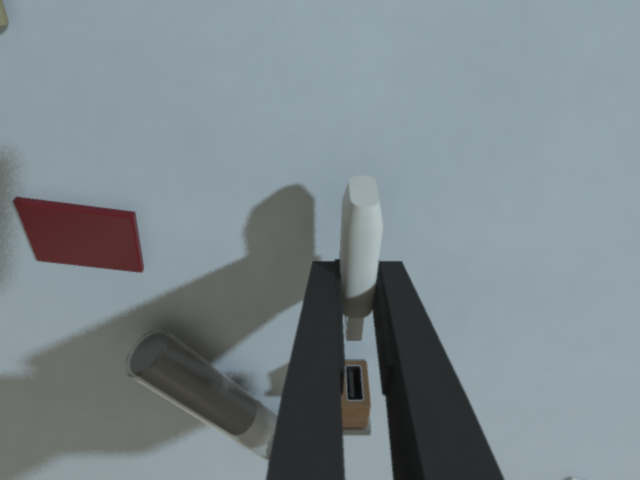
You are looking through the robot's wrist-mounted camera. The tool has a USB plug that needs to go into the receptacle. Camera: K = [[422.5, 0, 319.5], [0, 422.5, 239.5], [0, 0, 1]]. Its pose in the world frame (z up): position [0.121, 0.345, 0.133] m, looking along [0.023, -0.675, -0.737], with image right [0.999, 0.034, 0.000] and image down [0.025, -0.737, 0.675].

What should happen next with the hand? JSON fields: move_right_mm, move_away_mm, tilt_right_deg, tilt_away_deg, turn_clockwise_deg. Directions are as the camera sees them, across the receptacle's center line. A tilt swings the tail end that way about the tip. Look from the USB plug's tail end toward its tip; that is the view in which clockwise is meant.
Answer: {"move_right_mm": 2.4, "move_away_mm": 2.2, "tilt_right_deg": 0, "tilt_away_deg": 0, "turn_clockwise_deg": 0}

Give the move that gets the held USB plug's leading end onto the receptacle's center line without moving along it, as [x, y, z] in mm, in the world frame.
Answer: [2.7, 0.1, -1.8]

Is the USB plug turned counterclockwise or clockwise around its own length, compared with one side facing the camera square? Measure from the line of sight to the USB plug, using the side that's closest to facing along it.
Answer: counterclockwise

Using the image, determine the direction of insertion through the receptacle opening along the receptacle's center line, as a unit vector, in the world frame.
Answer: [0.03, -1.00, 0.00]

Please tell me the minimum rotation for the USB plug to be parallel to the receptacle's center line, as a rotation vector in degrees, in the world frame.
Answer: [0, 0, 0]

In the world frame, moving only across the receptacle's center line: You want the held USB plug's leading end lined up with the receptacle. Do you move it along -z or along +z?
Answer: -z

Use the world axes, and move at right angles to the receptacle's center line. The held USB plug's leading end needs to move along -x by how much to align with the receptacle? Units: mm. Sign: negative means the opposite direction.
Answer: -2.7

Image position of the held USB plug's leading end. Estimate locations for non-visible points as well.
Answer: x=352, y=323

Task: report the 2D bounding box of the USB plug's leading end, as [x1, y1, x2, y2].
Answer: [343, 306, 361, 341]

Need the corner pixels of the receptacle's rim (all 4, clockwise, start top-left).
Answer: x=345, y=366, x=360, y=366, x=363, y=400, x=347, y=400

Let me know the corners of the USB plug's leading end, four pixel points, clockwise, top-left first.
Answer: x=343, y=306, x=358, y=306, x=361, y=341, x=345, y=341

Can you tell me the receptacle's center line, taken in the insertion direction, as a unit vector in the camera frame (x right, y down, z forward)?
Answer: [0.00, 0.74, 0.68]

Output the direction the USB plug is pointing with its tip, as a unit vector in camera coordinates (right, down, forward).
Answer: [0.00, 0.74, 0.67]

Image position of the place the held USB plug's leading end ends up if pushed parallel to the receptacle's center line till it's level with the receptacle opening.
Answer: x=346, y=387

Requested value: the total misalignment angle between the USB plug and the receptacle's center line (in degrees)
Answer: 0.2
